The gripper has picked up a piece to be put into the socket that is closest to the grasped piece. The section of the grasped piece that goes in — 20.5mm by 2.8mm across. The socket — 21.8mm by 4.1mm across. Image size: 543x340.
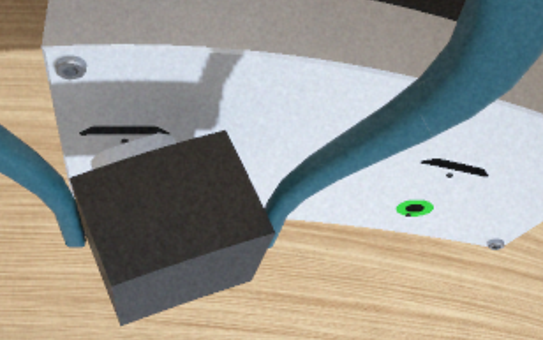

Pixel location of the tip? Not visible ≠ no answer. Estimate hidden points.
(130, 144)
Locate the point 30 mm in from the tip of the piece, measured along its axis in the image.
(177, 251)
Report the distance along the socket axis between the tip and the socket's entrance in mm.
6.0 mm
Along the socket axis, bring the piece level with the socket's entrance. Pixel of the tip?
(131, 124)
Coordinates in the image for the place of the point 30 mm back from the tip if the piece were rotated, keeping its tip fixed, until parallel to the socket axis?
(128, 259)
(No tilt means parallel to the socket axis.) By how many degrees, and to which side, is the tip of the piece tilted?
21° to the left
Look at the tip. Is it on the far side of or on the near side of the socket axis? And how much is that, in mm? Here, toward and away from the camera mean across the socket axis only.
near side, 2.7 mm
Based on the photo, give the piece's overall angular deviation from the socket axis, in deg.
21°
